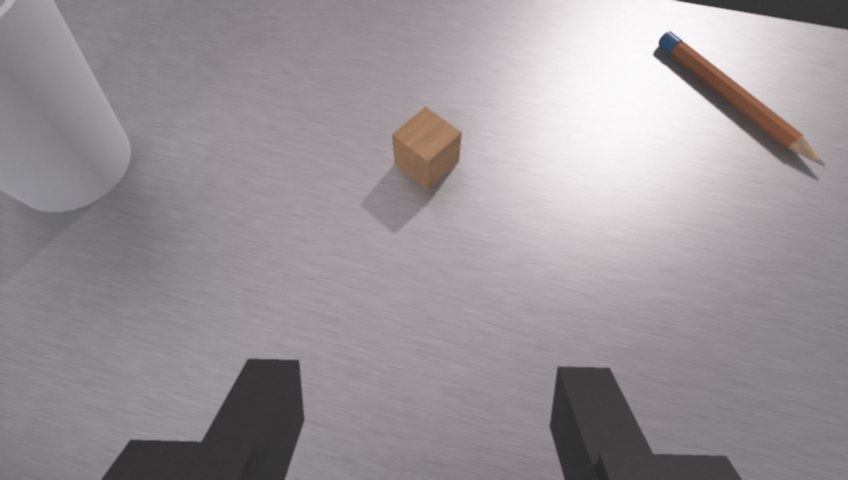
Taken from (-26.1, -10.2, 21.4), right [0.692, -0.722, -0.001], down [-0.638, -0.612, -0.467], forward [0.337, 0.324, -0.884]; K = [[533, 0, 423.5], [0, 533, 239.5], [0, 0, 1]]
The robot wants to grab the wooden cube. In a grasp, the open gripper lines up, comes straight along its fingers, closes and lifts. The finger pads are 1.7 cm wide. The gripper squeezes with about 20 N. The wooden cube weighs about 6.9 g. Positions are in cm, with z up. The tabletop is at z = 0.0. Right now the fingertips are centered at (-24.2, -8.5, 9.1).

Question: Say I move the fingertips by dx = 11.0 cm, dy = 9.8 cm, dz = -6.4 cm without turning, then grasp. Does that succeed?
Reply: No

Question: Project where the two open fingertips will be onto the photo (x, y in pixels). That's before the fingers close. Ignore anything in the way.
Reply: (376, 98) and (499, 100)
